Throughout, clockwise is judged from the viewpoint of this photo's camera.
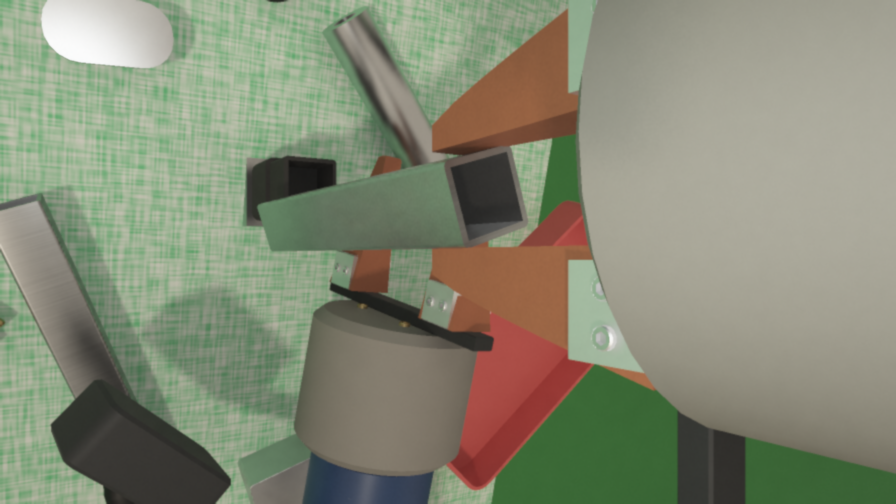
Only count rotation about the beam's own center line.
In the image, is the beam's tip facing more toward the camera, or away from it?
Away

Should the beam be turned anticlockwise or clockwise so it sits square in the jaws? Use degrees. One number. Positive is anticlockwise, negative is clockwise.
-17
